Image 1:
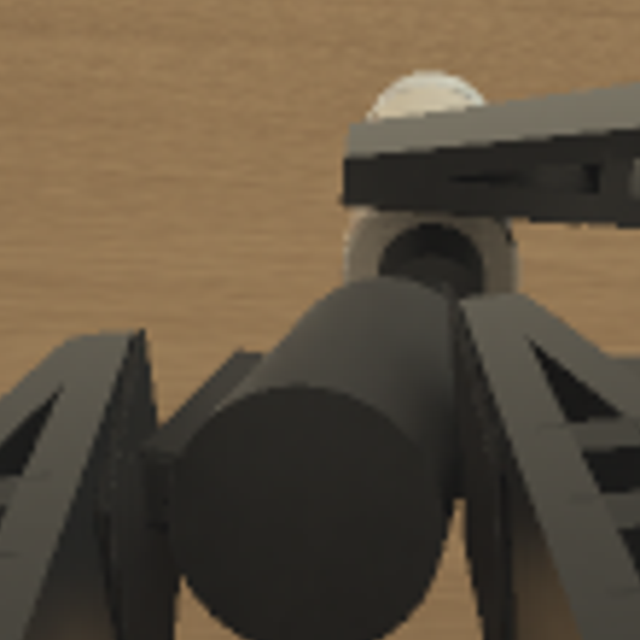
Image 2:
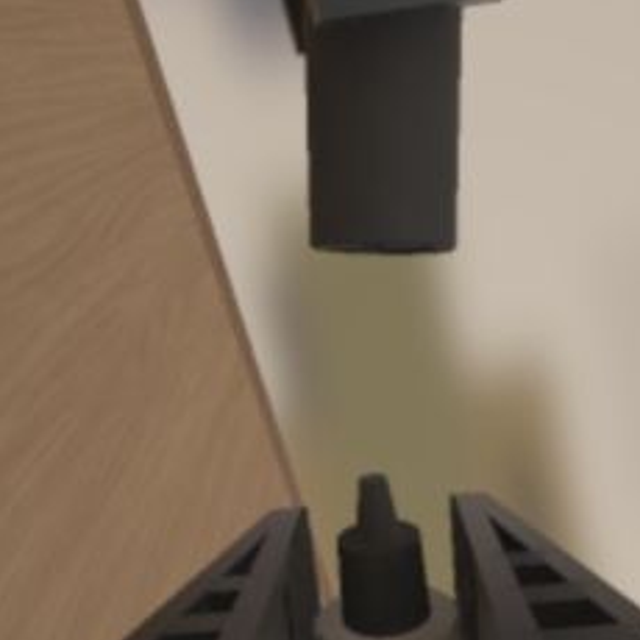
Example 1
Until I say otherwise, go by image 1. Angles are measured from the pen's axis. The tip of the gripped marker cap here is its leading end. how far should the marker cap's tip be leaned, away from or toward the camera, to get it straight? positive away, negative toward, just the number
-6°
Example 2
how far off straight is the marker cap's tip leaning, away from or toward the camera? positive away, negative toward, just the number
+6°
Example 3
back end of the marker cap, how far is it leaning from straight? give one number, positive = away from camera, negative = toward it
-6°
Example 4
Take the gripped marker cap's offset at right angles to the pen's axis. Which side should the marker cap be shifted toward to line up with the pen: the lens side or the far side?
the far side
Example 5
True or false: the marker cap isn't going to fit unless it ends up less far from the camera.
False
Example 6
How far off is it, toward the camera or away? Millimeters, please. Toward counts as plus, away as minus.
+3.6 mm
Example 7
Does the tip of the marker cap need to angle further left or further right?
Further left
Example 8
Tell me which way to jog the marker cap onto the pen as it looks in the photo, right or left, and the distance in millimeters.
Right, 3.6 millimeters
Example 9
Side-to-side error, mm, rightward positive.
-3.6 mm
